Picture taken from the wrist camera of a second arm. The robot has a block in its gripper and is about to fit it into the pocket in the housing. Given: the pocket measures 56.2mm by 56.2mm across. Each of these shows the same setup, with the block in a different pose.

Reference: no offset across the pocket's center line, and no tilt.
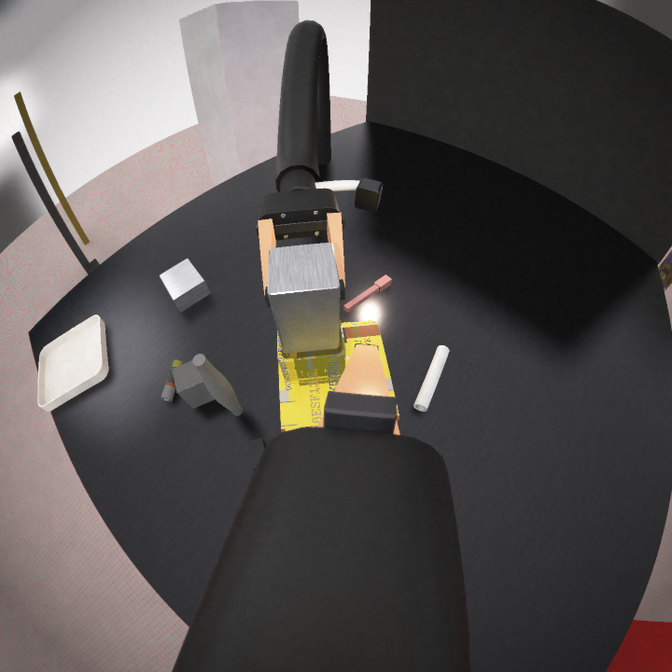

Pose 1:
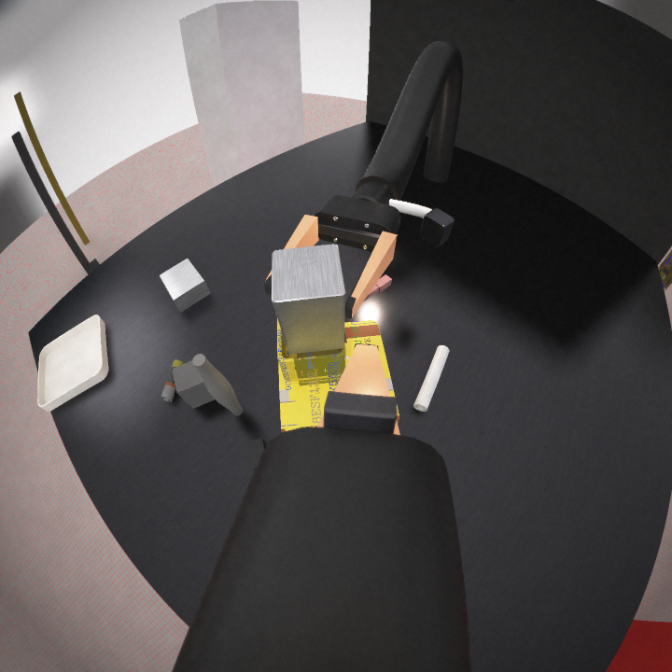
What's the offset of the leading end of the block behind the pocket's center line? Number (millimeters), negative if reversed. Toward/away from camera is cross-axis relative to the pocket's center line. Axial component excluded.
-1
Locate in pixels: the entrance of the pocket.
(309, 330)
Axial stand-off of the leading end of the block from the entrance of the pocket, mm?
5 mm

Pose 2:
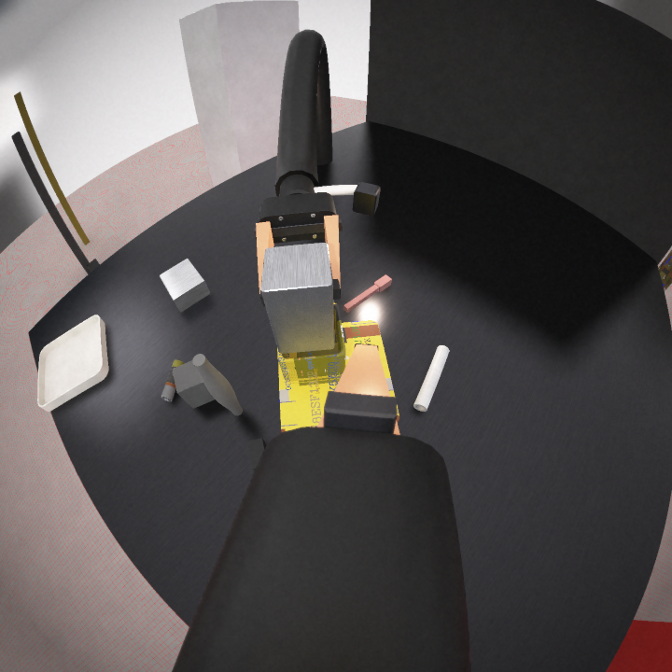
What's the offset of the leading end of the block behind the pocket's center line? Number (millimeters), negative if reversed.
0
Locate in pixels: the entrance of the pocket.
(309, 330)
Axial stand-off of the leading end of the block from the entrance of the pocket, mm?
3 mm

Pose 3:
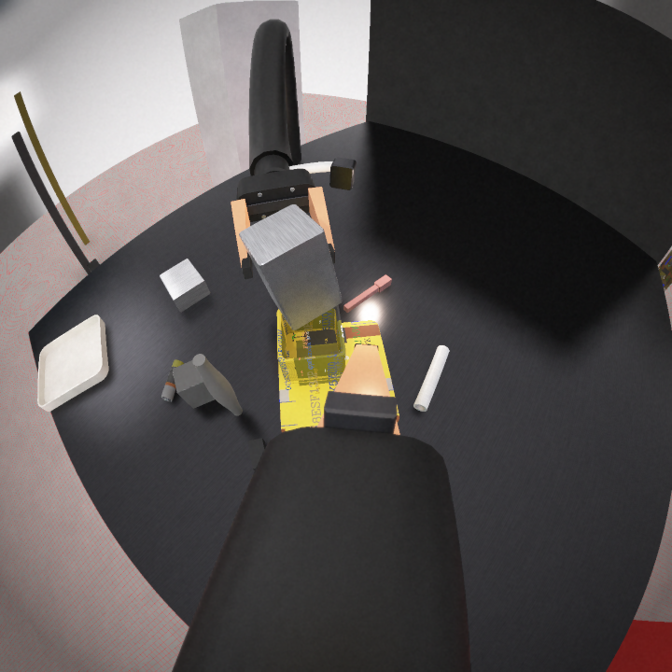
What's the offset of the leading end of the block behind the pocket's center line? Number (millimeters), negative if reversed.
16
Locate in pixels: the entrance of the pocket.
(309, 330)
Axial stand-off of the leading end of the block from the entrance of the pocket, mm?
29 mm

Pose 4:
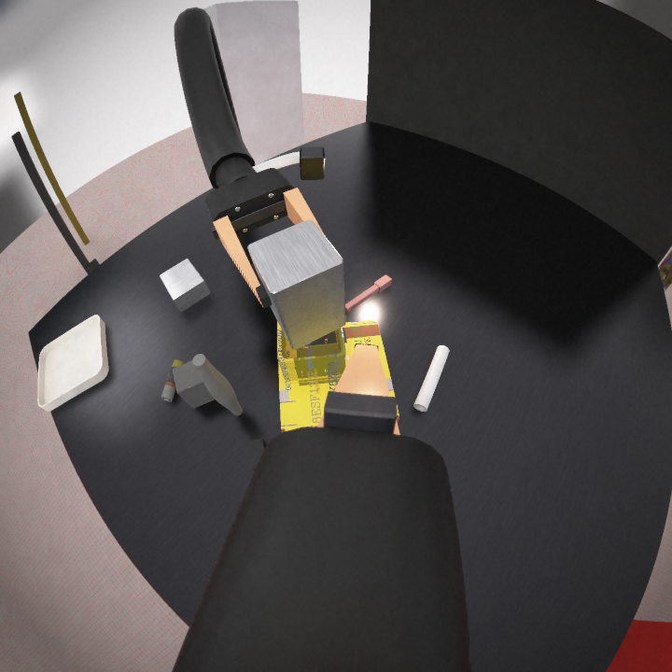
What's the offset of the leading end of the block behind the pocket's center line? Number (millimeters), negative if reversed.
-3
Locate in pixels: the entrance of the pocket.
(309, 330)
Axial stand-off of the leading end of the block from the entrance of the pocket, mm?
27 mm

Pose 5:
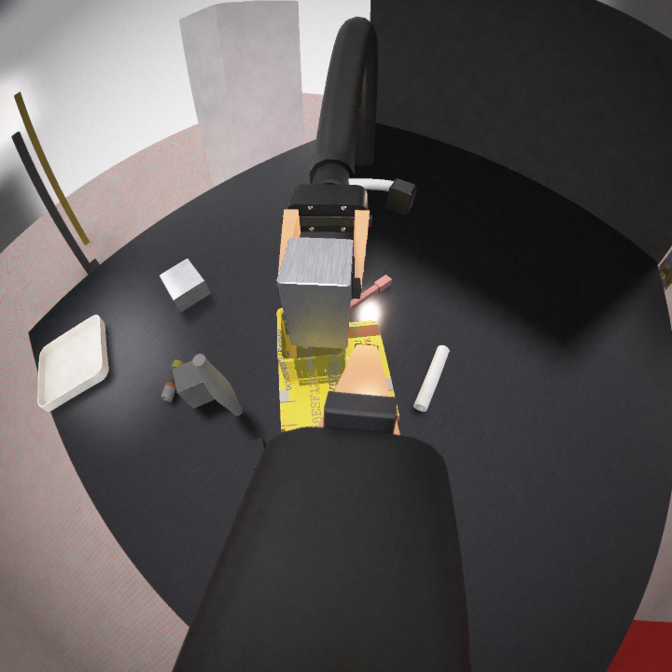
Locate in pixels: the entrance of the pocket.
(309, 330)
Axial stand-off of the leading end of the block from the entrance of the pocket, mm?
10 mm

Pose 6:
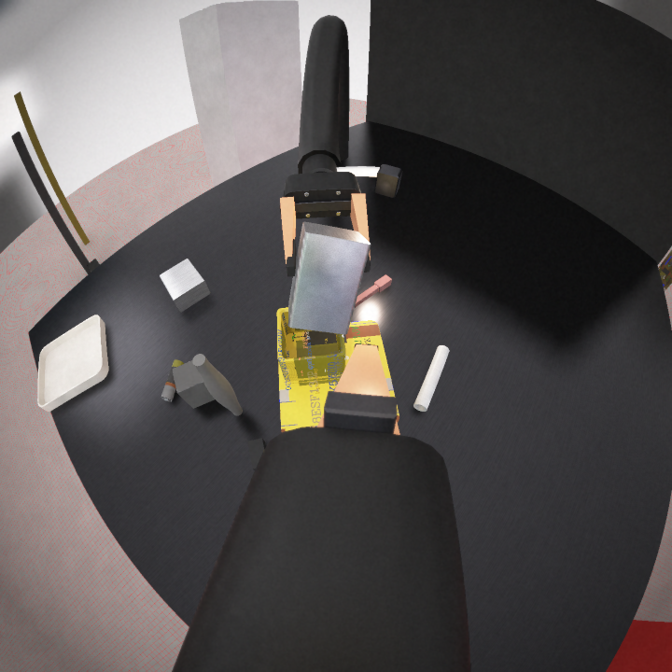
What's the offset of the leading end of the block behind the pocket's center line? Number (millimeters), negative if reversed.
0
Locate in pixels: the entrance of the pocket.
(309, 330)
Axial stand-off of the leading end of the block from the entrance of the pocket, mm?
19 mm

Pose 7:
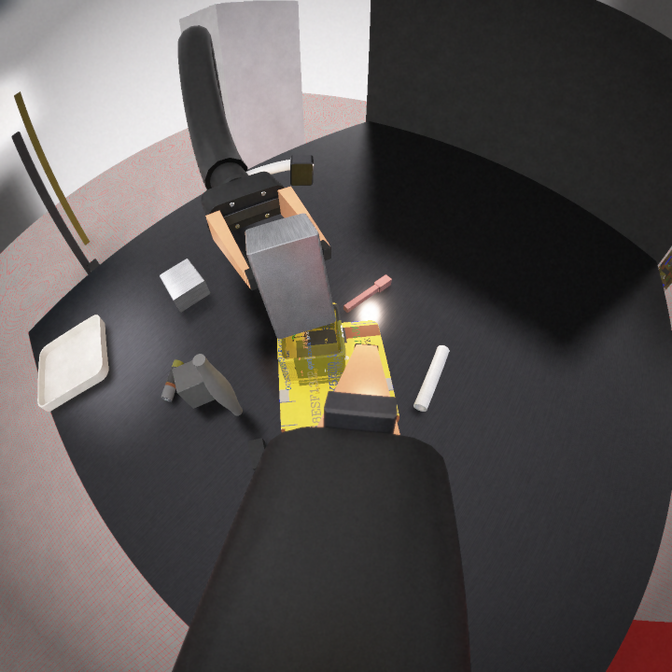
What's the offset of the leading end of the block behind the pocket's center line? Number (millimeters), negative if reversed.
0
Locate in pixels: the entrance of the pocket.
(309, 330)
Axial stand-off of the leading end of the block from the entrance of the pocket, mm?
28 mm
